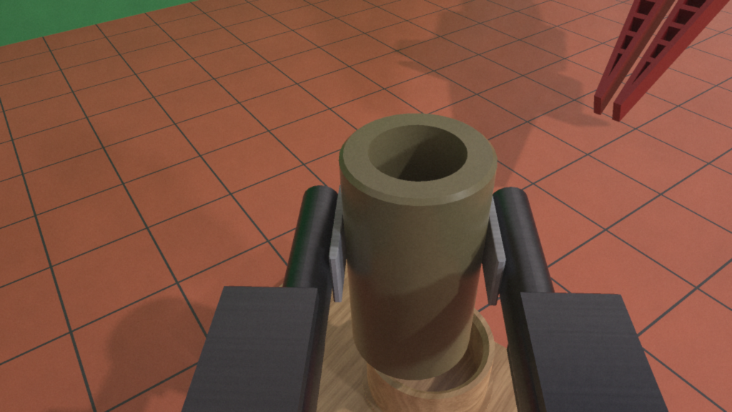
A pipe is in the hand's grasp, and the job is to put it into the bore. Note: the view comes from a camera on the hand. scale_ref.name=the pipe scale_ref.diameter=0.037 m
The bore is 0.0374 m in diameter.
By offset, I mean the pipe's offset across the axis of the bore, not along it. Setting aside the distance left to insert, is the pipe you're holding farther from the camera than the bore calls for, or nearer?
Nearer
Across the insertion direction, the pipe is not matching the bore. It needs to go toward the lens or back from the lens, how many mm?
Back from the lens, 8 mm.
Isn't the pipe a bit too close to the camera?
Yes
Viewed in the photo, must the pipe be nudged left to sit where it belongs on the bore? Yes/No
No
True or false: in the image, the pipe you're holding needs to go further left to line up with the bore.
False
